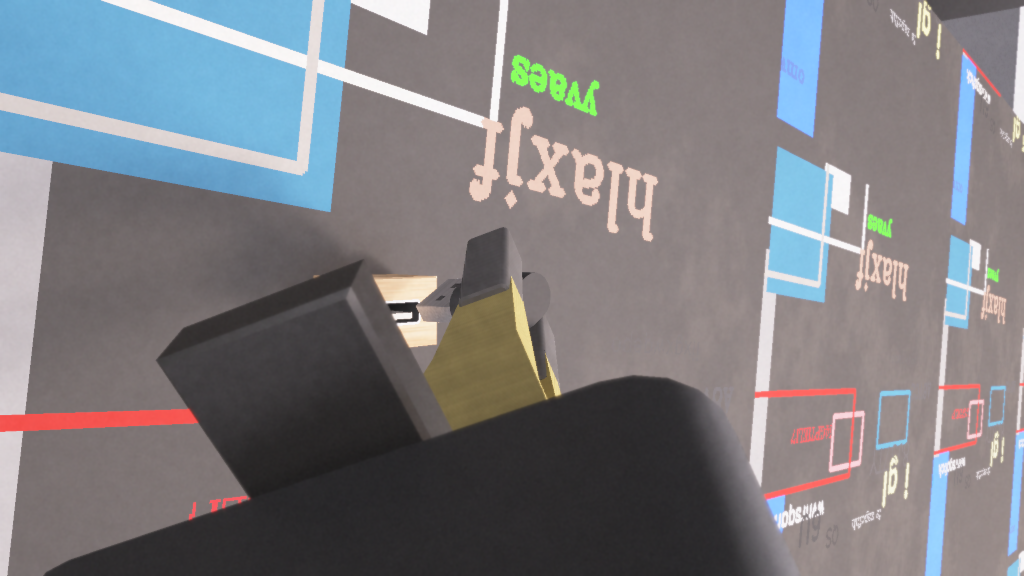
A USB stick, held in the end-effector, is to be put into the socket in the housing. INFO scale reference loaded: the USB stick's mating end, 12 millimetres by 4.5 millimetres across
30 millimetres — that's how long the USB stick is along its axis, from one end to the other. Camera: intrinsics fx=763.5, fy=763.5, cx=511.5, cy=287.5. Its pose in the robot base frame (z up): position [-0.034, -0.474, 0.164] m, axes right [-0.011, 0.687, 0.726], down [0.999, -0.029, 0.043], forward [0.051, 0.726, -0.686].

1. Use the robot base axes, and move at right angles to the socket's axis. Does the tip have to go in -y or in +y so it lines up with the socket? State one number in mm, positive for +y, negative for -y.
-3.1
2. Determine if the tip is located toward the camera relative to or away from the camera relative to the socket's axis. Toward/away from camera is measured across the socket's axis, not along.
Away
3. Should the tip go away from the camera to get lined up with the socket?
No
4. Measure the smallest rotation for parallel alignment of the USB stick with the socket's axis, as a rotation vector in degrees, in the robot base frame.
[0, 3, 0]
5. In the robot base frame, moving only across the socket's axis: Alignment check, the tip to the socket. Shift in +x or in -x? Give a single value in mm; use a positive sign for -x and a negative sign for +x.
-3.6
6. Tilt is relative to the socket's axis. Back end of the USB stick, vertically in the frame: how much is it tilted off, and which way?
2.7°, up
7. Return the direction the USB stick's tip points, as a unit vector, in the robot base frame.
[0.05, 0.00, -1.00]
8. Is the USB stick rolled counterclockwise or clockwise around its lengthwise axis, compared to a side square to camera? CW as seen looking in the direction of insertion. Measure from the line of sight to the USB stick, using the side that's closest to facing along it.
Counterclockwise
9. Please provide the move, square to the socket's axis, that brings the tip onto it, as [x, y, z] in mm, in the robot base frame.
[3.6, -3.1, 0.0]
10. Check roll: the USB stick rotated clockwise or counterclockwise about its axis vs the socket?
Counterclockwise
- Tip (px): (435, 299)
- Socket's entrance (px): (398, 313)
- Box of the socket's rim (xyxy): [377, 301, 418, 325]
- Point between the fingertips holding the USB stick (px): (512, 291)
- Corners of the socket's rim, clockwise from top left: (377, 303), (418, 301), (418, 321), (377, 325)
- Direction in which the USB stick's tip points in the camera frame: [-0.72, 0.00, 0.69]
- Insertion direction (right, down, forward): [-0.73, -0.04, 0.69]
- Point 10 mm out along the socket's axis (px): (425, 315)
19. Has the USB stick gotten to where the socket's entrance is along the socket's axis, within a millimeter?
No
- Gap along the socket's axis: 10.1 mm
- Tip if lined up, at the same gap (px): (425, 315)
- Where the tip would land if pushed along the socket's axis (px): (408, 297)
